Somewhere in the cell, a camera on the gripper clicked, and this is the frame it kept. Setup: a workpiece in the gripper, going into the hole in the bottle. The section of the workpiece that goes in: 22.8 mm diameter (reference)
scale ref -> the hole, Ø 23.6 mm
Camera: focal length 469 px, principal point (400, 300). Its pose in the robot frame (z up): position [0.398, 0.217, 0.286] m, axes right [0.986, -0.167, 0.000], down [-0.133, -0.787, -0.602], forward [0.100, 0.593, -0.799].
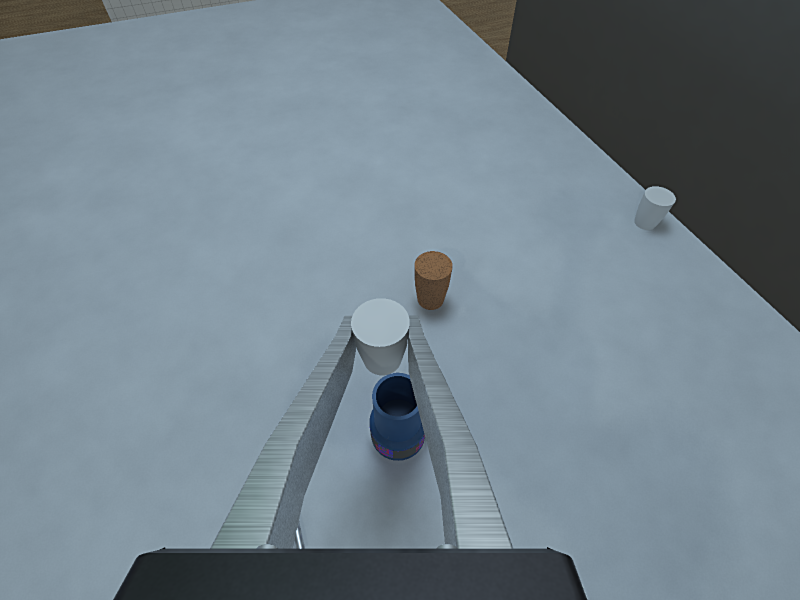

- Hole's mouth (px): (397, 395)
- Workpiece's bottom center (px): (382, 358)
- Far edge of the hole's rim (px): (397, 375)
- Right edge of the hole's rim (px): (419, 394)
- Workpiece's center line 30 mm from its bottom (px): (380, 321)
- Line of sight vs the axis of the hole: 25 degrees
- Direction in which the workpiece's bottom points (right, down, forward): [0.00, 0.60, 0.80]
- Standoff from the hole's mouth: 0.0413 m
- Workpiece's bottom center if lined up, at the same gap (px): (397, 356)
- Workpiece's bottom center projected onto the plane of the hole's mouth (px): (384, 397)
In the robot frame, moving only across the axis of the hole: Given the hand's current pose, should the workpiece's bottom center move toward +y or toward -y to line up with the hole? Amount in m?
-y, 0.0003 m
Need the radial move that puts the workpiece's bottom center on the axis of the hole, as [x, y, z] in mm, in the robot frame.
[7.0, -0.3, 0.0]
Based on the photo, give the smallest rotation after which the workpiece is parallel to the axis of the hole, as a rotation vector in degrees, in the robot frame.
[0, 0, 0]
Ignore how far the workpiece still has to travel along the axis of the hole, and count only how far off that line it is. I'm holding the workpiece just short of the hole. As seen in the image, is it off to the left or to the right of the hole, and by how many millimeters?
To the left, 7.0 mm
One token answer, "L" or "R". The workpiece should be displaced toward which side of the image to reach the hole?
R
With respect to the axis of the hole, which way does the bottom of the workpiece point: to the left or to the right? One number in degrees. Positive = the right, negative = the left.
0
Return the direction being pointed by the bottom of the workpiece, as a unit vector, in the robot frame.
[0.00, 0.00, -1.00]
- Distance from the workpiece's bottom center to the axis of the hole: 0.0070 m
